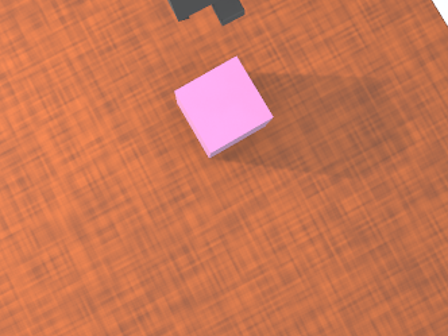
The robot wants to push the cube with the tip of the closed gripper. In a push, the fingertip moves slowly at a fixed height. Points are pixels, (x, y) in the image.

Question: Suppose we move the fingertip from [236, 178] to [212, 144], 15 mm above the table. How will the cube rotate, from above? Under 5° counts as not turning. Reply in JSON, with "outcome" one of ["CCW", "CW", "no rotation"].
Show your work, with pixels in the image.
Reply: In the image, it goes mostly up.
The center of mass is at [222, 109].
The push's line passes left of the center of mass.
Pushing up, left of the center of mass, turns it clockwise.
Answer: {"outcome": "CW"}
